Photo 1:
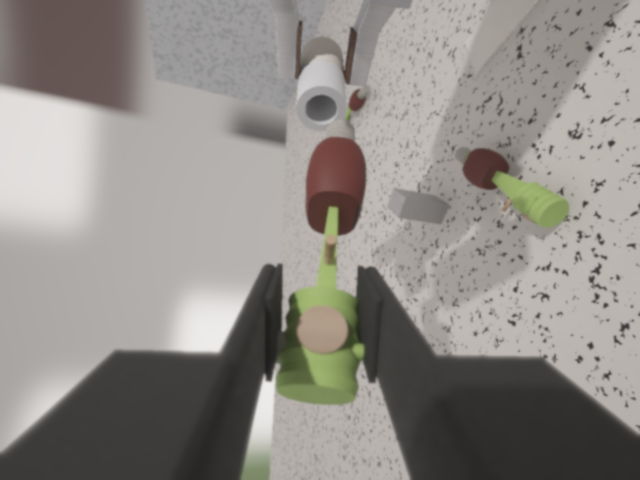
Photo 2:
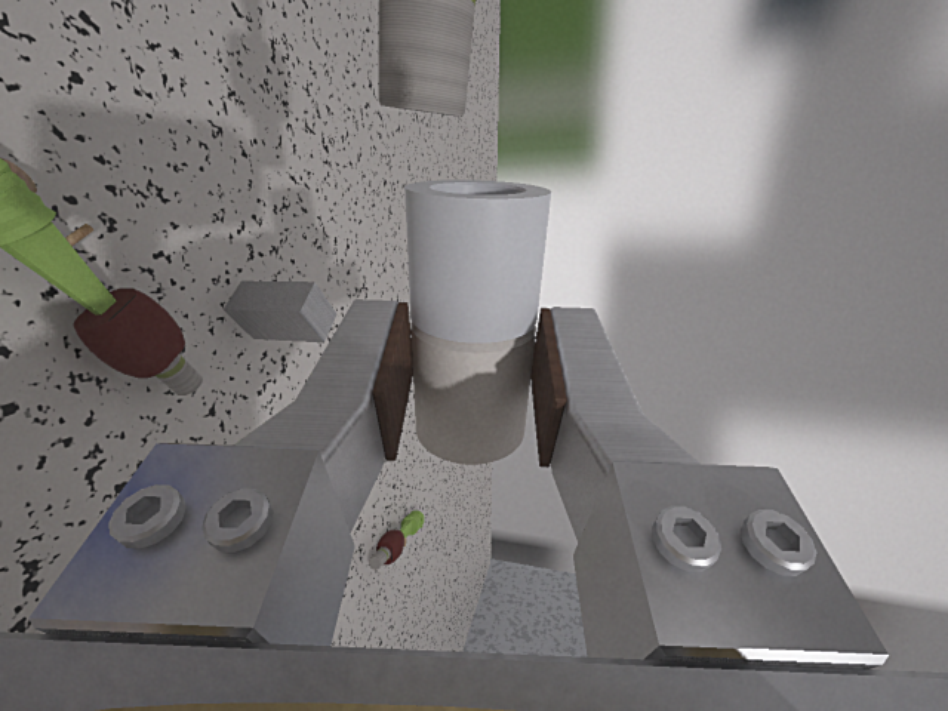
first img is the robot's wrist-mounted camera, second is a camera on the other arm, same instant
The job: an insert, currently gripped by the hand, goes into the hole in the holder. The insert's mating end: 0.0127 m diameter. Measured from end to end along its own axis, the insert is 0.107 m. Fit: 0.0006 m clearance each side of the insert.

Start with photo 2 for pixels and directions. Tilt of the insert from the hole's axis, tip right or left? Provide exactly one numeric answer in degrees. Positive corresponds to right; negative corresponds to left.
-5.0

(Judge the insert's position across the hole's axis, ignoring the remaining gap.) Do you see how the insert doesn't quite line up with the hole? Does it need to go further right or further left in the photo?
It needs to go further right.

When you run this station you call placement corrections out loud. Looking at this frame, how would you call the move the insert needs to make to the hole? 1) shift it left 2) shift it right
2

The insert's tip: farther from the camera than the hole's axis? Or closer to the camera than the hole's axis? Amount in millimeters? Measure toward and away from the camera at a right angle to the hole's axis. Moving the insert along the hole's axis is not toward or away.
3.6 mm farther
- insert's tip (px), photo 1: (340, 131)
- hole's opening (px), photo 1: (321, 110)
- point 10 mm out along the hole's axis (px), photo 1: (321, 123)
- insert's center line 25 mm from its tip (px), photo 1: (337, 169)
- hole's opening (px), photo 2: (478, 188)
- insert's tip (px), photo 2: (422, 111)
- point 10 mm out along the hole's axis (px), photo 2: (480, 112)
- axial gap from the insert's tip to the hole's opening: 10.0 mm
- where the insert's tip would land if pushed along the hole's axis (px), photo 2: (423, 183)
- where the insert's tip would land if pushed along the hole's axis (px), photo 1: (339, 117)
